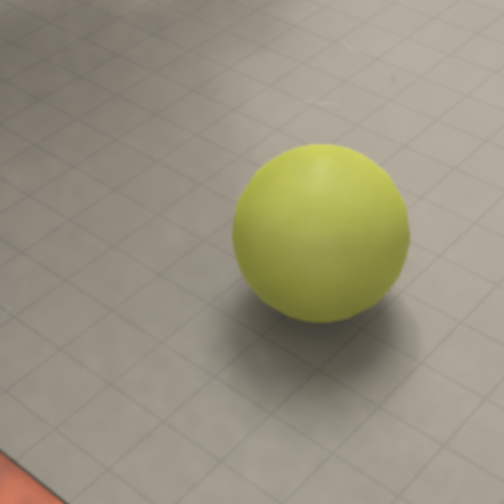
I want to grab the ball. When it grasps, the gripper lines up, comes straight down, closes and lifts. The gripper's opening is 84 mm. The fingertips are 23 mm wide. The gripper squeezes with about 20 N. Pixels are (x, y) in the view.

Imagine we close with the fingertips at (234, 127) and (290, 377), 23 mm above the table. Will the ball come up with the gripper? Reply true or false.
true
